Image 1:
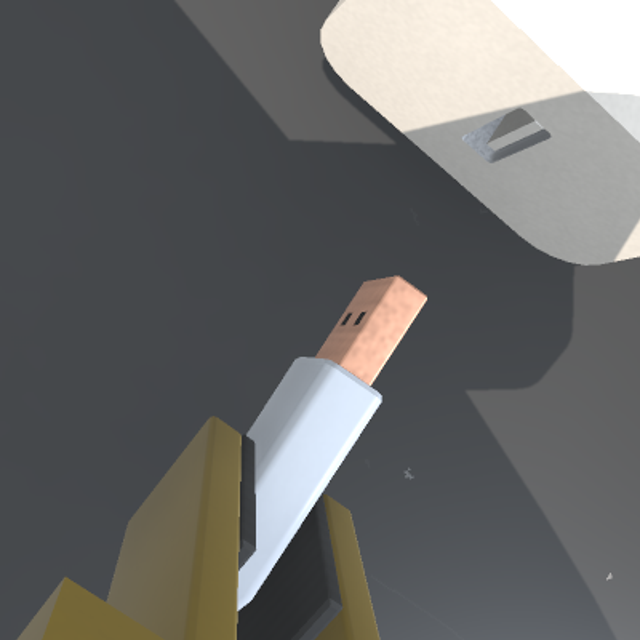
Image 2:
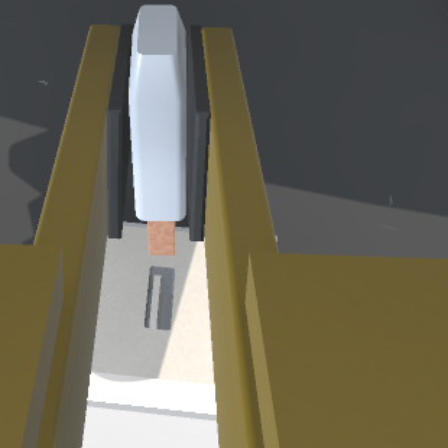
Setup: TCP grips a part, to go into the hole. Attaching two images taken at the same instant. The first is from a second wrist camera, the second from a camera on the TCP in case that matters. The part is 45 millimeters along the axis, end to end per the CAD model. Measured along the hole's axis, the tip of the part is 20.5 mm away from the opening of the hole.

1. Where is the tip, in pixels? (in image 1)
(395, 288)
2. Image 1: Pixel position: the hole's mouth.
(504, 137)
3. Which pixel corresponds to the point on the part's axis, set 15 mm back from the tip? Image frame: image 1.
(324, 396)
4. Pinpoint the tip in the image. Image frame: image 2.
(162, 226)
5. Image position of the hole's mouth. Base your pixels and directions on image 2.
(160, 297)
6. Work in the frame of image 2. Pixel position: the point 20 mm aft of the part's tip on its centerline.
(160, 150)
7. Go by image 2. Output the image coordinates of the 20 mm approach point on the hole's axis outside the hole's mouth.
(161, 247)
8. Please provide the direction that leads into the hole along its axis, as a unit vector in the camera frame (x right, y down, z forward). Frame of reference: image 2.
[0.01, 0.67, 0.74]
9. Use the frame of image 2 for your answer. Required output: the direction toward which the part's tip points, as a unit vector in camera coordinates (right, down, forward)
[0.04, 0.76, 0.65]
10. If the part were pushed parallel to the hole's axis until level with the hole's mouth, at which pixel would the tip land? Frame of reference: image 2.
(160, 279)
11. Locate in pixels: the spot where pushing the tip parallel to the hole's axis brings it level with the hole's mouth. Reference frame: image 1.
(488, 146)
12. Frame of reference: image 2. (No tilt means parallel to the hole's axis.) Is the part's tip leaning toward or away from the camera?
It's leaning toward the camera.
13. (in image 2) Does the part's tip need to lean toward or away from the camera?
It needs to lean away from the camera.
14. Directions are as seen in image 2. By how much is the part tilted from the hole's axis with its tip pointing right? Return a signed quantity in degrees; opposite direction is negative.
2
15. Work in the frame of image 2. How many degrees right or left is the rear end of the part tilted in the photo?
2° left.
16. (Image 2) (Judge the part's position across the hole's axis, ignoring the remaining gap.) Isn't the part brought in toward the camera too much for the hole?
No
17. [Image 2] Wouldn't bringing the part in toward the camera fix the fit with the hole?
Yes
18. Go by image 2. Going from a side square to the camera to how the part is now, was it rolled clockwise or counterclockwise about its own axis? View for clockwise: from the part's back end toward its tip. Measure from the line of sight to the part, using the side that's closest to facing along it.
clockwise
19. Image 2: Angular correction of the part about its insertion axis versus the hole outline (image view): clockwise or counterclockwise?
clockwise
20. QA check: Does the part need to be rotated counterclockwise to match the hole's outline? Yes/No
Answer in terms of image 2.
No
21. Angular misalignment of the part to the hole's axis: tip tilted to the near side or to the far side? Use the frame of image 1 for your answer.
near side
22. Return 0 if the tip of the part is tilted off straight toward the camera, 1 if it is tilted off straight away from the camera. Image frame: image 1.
0
